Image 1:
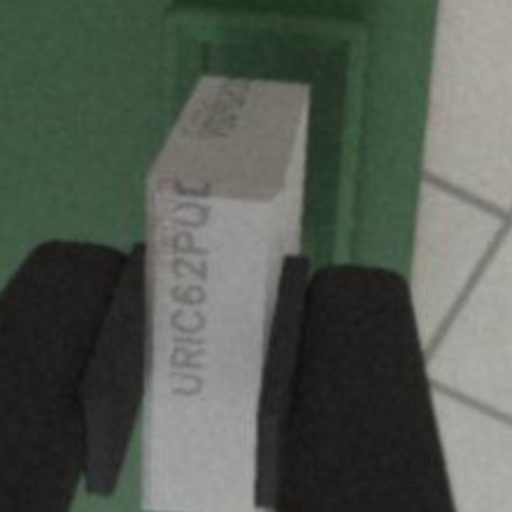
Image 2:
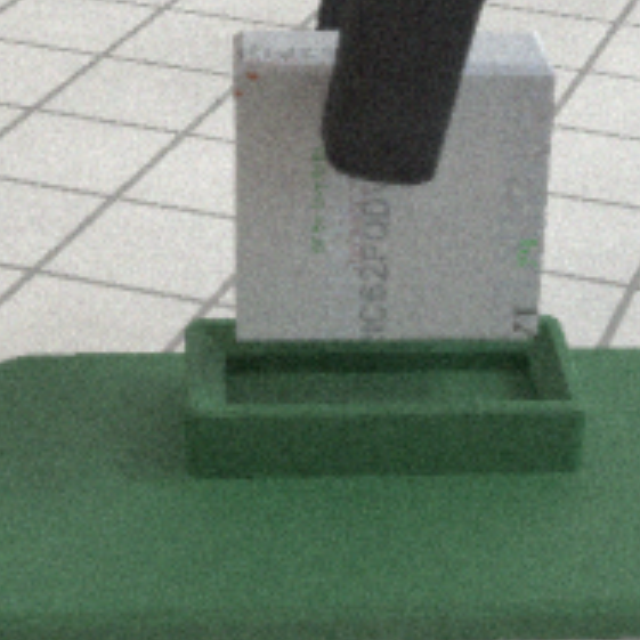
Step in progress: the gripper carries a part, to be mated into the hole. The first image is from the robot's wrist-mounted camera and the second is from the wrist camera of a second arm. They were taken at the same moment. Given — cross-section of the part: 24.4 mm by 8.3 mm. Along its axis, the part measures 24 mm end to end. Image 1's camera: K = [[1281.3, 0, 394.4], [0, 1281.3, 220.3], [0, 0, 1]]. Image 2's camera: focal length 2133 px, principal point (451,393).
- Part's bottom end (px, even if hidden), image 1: (249,221)
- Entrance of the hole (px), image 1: (254,203)
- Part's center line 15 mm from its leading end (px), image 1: (225,302)
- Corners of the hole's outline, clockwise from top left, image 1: (200,48), (324,59), (304,345), (191,335)
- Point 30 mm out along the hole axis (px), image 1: (200,380)
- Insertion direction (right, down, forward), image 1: [0.01, -0.38, 0.92]
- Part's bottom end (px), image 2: (383,321)
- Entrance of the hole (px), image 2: (381,360)
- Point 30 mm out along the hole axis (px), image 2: (392,17)
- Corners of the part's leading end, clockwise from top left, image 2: (243,303), (516,301), (527,340), (245,343)
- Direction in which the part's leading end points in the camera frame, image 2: [-0.04, 0.87, 0.49]
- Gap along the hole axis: 3.7 mm
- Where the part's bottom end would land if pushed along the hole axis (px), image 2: (382,360)
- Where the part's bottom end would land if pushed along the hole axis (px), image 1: (254,204)
